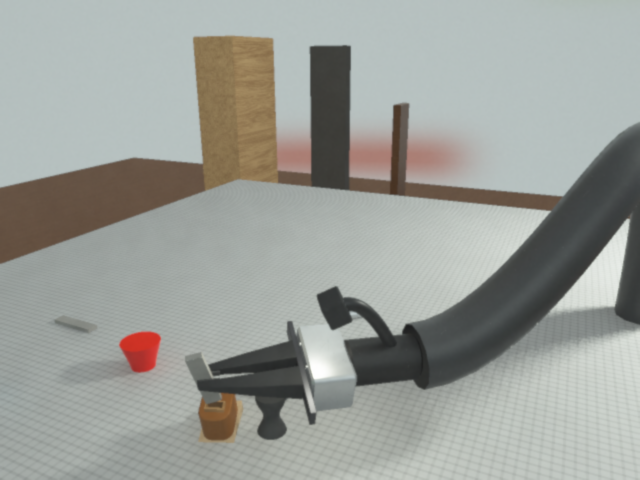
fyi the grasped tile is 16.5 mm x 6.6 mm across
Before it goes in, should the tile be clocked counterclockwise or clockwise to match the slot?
clockwise

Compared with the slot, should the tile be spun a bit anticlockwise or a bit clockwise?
clockwise

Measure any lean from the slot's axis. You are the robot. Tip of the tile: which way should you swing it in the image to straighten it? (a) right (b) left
b

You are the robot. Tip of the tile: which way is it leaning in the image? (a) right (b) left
a

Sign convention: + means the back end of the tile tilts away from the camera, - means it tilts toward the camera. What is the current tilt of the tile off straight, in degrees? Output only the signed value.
-3

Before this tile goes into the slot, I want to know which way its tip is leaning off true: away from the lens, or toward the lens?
Away from the lens

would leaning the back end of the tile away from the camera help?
yes
